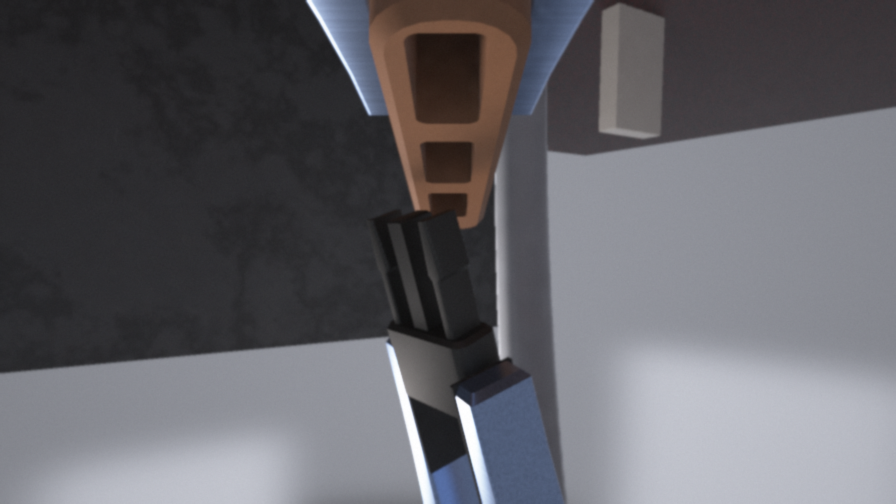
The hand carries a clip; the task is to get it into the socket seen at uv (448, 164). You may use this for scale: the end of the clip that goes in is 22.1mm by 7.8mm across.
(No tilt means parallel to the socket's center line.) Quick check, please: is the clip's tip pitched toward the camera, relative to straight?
Yes

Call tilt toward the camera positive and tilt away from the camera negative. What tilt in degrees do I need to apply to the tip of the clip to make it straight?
-24°

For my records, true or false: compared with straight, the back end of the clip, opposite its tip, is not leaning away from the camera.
False

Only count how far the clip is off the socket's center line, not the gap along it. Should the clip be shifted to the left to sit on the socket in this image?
No

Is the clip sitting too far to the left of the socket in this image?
Yes

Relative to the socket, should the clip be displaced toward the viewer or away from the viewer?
Toward the viewer

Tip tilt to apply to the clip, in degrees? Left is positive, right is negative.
-14°

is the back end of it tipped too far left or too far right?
right
